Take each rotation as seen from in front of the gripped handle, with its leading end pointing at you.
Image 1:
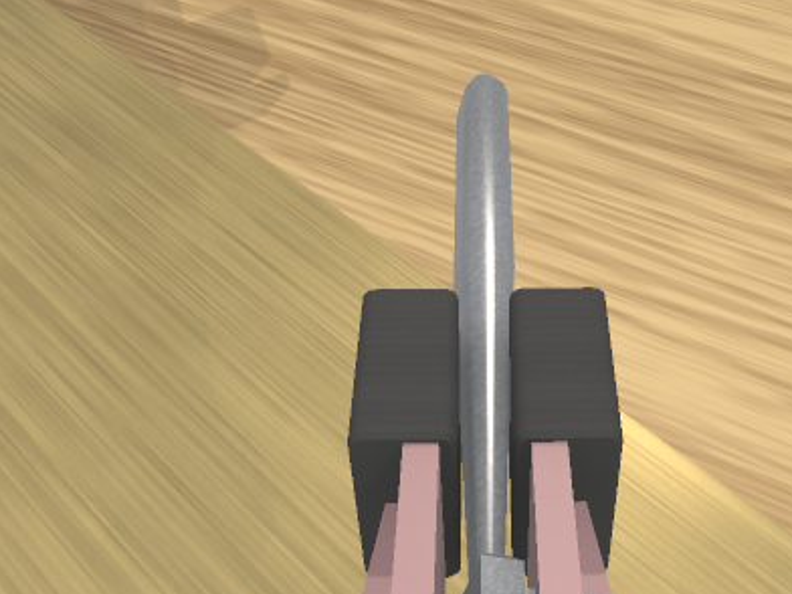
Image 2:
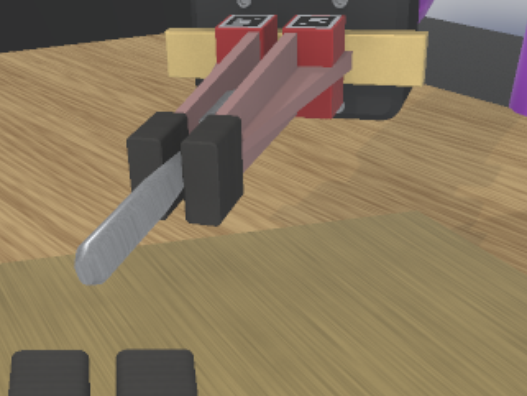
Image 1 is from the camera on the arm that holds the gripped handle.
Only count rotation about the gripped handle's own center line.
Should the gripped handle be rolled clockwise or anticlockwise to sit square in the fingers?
clockwise
